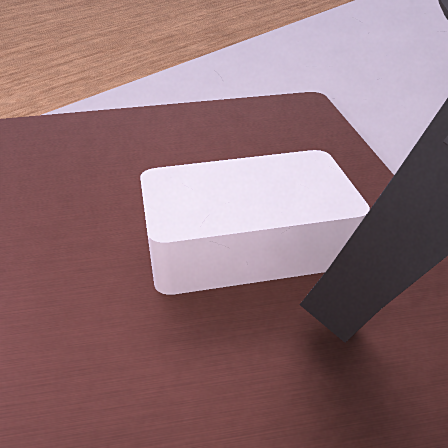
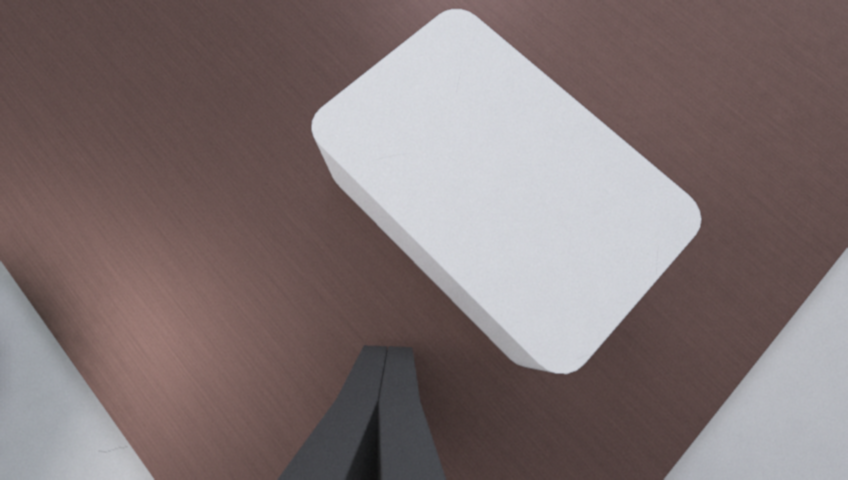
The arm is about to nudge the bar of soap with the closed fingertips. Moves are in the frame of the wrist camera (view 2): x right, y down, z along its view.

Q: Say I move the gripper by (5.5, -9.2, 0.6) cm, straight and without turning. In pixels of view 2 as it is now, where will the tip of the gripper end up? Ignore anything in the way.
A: (578, 55)

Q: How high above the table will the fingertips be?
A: 2.6 cm

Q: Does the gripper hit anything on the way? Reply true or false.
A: true
